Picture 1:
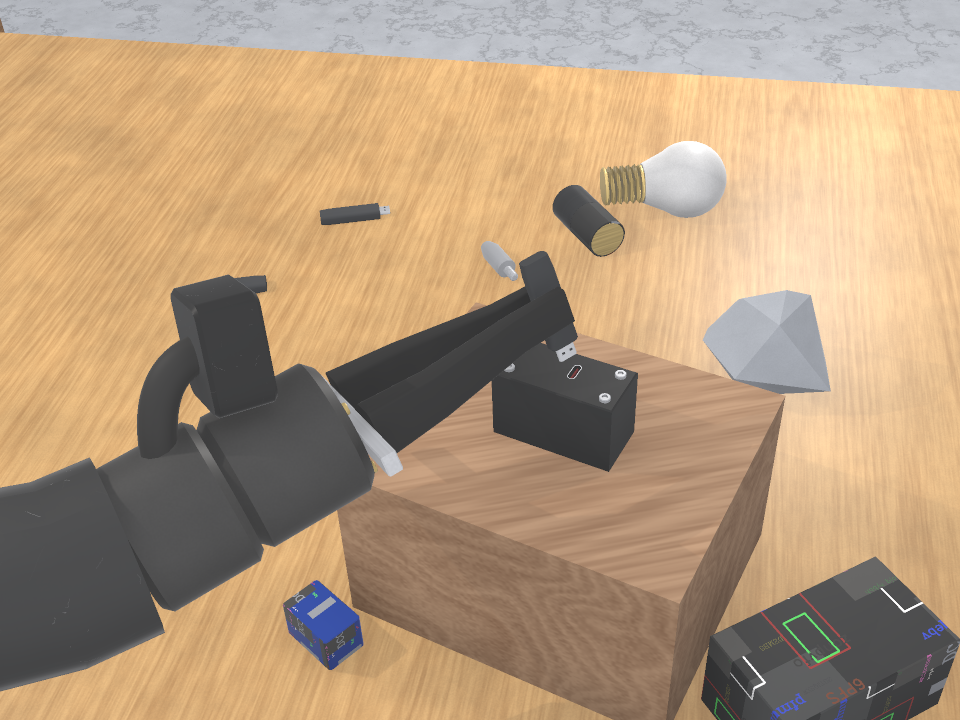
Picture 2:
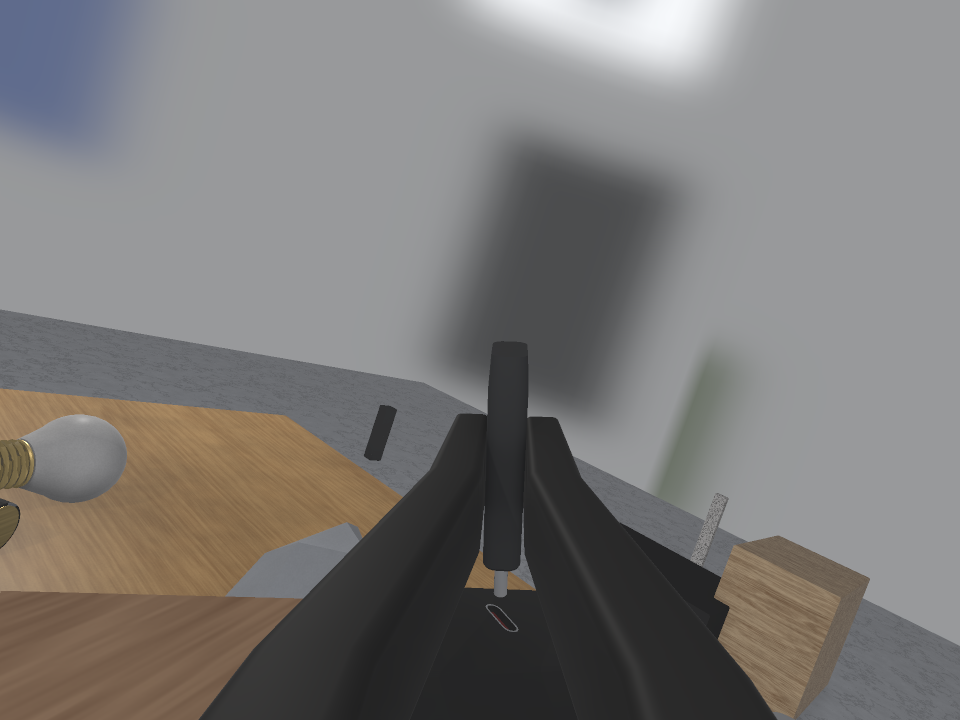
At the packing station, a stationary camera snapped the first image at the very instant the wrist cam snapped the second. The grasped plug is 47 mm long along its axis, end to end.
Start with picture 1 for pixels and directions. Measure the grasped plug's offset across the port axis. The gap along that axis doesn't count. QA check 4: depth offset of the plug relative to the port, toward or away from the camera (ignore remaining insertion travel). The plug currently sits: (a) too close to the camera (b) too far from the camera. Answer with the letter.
b
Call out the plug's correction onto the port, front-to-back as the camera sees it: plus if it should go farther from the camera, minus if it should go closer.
-1 mm
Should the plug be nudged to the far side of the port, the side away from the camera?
No
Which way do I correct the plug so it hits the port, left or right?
right
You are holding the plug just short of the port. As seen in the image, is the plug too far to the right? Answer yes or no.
No
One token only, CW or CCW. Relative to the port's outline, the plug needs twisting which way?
CCW
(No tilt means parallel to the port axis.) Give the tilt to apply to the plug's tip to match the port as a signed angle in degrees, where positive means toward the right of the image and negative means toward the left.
-18°
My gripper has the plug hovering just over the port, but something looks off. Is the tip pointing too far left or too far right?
Too far right.
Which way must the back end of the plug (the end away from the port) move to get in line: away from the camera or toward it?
Toward it
